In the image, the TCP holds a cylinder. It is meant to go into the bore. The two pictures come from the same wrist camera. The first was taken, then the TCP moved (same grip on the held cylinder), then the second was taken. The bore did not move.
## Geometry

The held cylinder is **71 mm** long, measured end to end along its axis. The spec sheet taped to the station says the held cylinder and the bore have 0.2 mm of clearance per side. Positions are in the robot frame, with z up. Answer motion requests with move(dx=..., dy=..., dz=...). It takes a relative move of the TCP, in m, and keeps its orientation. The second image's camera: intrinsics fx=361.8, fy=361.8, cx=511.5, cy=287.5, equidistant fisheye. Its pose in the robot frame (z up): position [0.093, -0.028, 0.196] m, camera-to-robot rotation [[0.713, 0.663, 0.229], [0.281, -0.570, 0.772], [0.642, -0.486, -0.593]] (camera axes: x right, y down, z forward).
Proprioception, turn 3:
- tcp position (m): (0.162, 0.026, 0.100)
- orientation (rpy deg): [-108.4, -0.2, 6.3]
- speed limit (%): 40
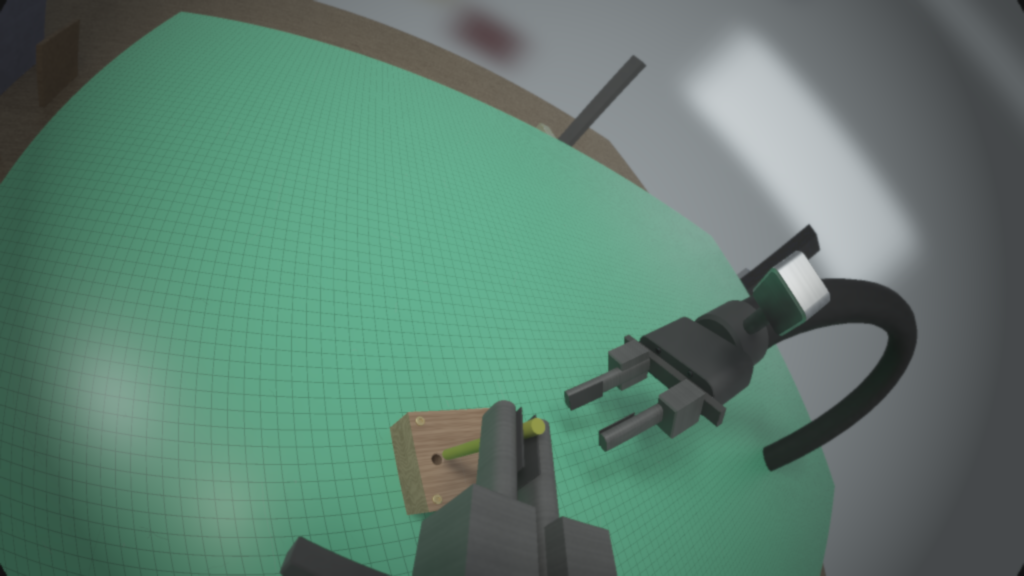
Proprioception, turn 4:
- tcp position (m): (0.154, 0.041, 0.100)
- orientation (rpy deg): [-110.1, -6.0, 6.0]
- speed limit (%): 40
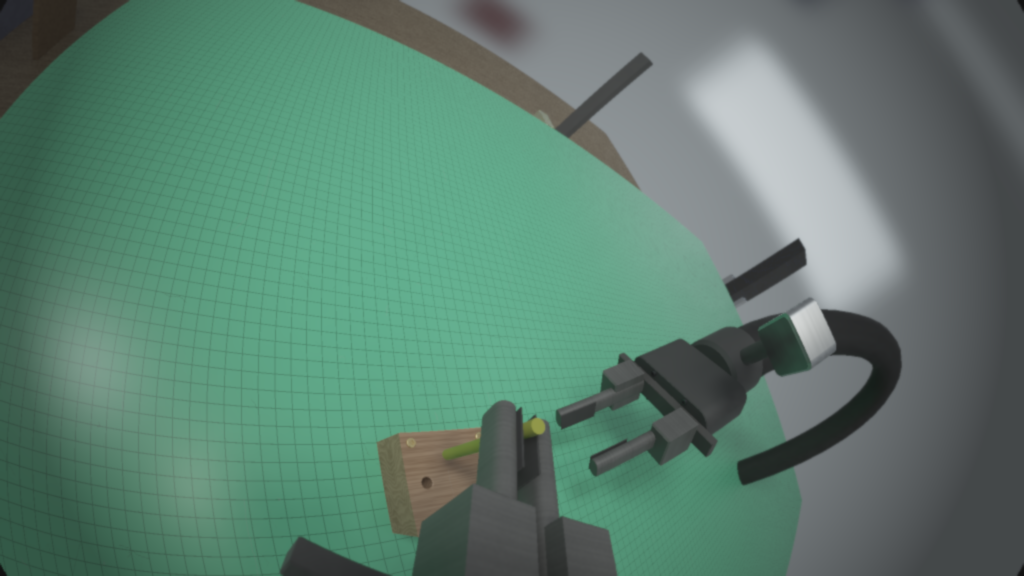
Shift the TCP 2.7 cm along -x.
move(dx=-0.027, dy=0.000, dz=0.000)
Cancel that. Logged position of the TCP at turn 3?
(0.162, 0.026, 0.100)
